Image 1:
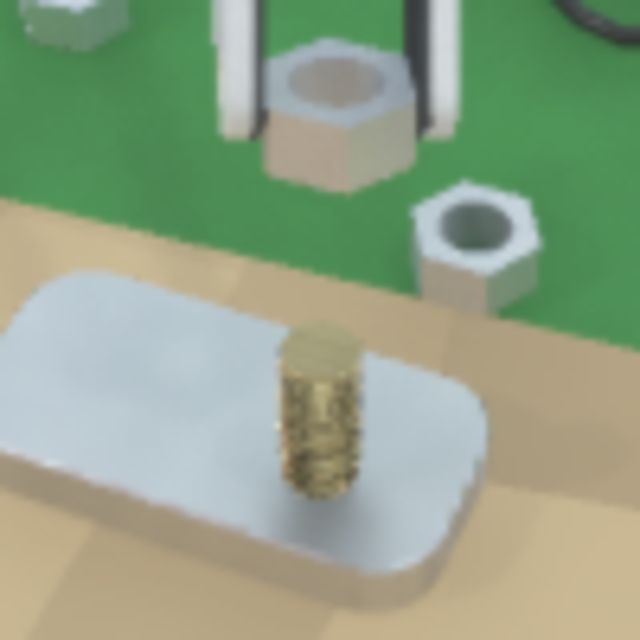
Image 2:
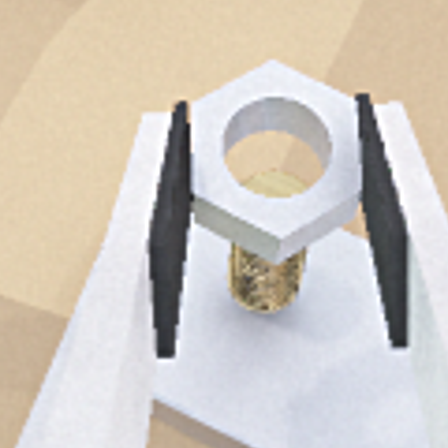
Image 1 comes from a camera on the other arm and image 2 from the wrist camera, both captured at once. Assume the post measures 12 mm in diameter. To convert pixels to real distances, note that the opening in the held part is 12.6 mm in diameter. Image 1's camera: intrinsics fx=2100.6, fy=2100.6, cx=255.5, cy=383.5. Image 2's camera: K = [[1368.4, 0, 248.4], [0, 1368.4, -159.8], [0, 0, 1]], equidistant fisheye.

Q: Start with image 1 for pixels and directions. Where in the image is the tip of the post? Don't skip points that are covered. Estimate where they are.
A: (320, 349)
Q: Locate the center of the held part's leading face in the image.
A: (335, 148)
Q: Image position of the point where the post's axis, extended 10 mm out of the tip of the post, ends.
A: (321, 298)
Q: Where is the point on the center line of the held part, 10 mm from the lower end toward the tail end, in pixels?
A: (336, 82)
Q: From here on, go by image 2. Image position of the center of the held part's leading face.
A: (271, 178)
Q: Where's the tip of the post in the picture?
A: (275, 204)
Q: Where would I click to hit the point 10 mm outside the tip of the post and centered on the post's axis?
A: (281, 169)
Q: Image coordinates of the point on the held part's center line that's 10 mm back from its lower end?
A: (276, 147)
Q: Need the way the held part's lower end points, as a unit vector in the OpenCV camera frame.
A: [-0.04, 0.58, 0.82]
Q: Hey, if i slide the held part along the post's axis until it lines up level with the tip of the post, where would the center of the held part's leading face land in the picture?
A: (257, 273)
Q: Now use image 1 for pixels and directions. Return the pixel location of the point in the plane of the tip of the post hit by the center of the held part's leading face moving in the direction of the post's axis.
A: (333, 292)
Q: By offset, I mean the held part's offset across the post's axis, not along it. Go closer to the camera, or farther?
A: Closer.
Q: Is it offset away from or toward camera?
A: Away
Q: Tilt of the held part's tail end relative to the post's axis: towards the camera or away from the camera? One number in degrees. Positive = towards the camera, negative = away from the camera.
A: -8
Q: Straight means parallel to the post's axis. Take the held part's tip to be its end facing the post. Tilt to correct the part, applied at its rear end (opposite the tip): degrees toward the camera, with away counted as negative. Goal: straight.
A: 8°
